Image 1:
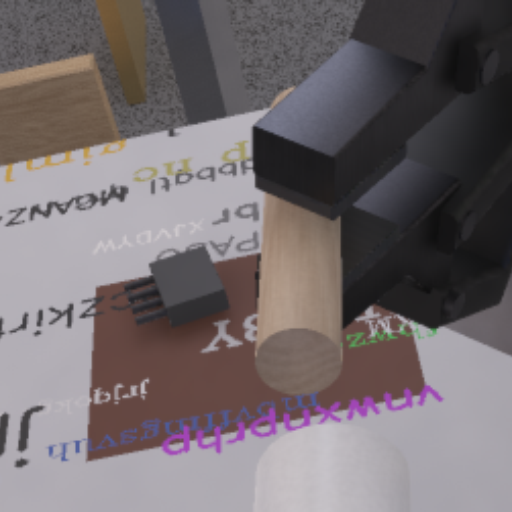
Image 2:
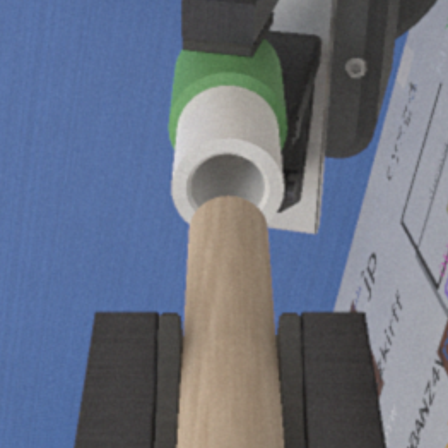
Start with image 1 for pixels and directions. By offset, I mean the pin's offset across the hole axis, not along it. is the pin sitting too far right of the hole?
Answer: no

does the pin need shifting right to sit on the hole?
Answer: yes
